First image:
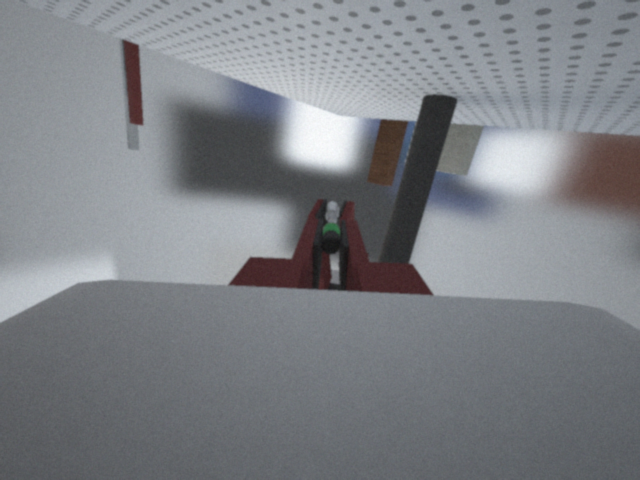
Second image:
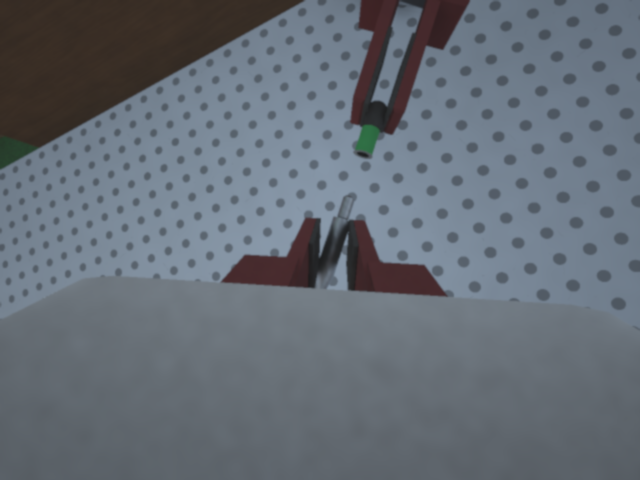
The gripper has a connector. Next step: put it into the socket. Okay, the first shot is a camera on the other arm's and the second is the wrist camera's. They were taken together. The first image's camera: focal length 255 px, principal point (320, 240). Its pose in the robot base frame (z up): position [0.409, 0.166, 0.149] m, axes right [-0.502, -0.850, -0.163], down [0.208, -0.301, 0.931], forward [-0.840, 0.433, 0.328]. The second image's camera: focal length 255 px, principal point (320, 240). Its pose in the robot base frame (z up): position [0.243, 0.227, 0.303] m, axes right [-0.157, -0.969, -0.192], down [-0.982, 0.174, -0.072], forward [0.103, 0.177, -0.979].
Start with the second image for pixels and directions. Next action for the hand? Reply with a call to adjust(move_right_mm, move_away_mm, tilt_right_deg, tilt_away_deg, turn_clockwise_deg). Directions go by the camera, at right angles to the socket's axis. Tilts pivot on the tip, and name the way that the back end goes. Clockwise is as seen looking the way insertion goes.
adjust(-0.1, 0.0, 0, 0, 0)
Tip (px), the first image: (332, 220)
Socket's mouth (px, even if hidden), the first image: (331, 230)
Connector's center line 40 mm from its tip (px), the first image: (332, 206)
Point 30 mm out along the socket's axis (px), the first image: (332, 216)
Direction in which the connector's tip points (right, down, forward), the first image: [-0.05, 0.34, -0.94]
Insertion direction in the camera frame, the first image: [-0.05, 0.33, -0.94]
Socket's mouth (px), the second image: (362, 154)
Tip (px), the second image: (349, 196)
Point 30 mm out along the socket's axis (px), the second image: (342, 216)
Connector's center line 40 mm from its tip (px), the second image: (322, 279)
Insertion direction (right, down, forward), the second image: [0.31, -0.95, 0.00]
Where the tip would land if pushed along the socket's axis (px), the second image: (363, 154)
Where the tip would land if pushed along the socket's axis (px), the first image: (331, 230)
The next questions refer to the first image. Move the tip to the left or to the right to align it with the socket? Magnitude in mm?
0 mm
